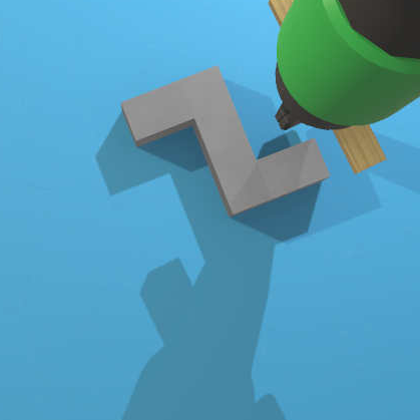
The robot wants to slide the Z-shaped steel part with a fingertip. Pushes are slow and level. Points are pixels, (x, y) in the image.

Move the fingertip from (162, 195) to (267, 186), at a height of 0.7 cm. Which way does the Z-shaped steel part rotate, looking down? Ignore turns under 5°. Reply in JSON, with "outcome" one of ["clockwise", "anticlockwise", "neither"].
{"outcome": "anticlockwise"}
